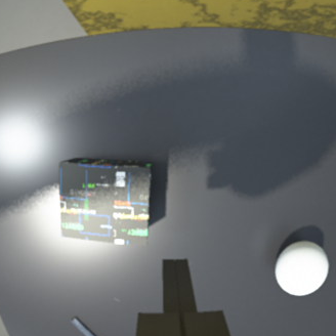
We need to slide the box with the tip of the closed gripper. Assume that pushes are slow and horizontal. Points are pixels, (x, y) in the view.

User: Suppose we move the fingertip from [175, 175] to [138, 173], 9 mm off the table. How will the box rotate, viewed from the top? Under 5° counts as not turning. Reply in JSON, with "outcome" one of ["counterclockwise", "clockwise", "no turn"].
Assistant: {"outcome": "counterclockwise"}
